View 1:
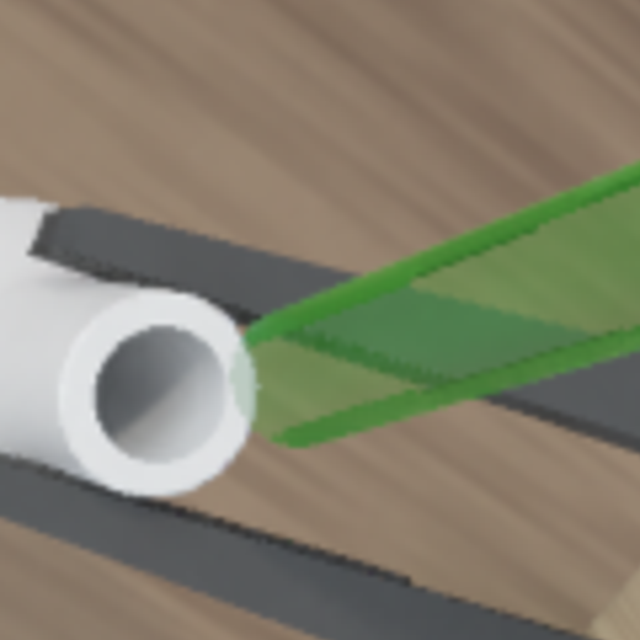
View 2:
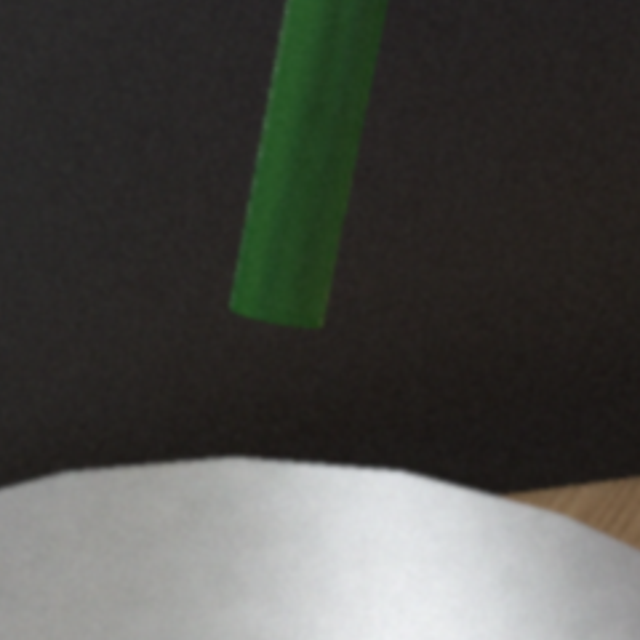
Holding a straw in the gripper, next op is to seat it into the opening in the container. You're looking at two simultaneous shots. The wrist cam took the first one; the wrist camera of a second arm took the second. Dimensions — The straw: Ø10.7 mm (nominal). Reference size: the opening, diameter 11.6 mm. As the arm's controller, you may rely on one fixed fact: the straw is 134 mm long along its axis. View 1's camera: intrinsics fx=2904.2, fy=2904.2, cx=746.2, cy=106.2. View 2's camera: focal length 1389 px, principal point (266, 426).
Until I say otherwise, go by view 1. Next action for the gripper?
Swing the straw's tail end 11 degrees down in the image and 3 degrees away from the camera, pivoting on its leading end. Shift the straw 3.6 mm down in the image and 2.0 mm towards the camera. Then push it straight in.
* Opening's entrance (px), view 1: (161, 394)
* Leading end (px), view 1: (296, 378)
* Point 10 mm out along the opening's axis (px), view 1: (201, 404)
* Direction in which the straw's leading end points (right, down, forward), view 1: [-0.49, 0.21, 0.85]
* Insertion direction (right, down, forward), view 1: [-0.50, 0.01, 0.87]
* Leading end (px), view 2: (276, 316)
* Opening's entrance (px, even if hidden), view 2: (243, 505)
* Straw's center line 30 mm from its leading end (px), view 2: (328, 50)
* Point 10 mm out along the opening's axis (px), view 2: (243, 425)
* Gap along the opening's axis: 23.4 mm
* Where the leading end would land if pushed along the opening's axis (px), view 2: (275, 510)
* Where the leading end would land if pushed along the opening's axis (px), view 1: (194, 357)
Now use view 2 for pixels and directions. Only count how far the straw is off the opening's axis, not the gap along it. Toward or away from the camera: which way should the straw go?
Away from the camera
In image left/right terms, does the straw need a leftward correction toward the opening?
Yes
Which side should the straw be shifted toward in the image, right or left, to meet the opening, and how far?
Left, 3.8 mm
